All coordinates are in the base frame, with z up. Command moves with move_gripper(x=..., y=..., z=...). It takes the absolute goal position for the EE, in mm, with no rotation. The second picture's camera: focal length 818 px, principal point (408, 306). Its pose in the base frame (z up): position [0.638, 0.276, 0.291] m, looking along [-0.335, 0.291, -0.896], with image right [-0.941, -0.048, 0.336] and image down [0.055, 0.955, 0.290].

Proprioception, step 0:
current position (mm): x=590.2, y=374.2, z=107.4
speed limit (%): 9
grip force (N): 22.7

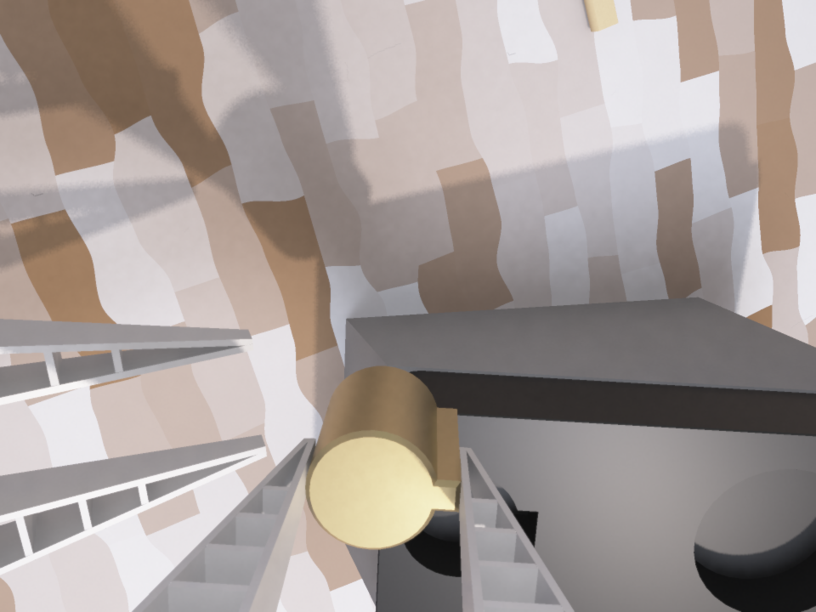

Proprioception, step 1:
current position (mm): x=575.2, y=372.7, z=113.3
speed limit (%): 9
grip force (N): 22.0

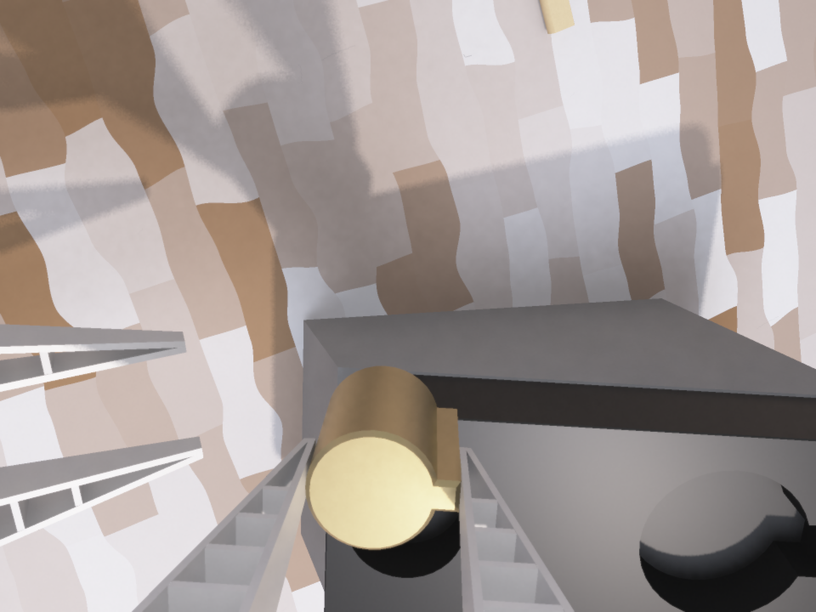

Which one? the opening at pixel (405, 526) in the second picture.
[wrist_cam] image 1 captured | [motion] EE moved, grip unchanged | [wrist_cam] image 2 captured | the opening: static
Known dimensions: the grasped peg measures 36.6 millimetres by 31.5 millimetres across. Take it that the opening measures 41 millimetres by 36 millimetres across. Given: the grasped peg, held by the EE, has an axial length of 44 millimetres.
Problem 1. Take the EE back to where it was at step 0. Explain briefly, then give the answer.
Now at x=575.2, y=372.7, z=113.3
Move by x=15.0, y=1.5, z=-5.9
x: 575.2 + 15.0 = 590.2
y: 372.7 + 1.5 = 374.2
z: 113.3 - 5.9 = 107.4
=> move_gripper(x=590.2, y=374.2, z=107.4)

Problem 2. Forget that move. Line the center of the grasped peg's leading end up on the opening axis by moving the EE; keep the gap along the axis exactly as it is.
move_gripper(x=567.6, y=409.6, z=116.3)
